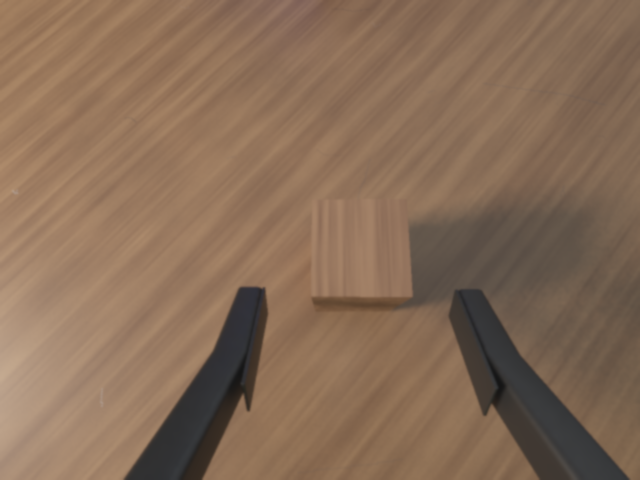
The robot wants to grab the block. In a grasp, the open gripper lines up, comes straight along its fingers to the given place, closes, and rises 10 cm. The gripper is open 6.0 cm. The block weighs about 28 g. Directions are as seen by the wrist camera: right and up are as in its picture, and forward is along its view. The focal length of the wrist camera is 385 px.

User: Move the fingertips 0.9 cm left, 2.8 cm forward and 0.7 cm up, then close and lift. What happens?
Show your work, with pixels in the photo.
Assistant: Open fingertips: (255, 271) and (405, 273)
Their height above the table: 1.4 cm
Way in: clear.
The fingers overlap it by 2.3 cm from their tips.
Width at the pads: 3.1 cm
Once gripped, the pads press on it head-on.
Weight: about 28 g
Center of mass: (355, 262)
The pads can hold that.
Answer: It's held firmly, and lifts cleanly.
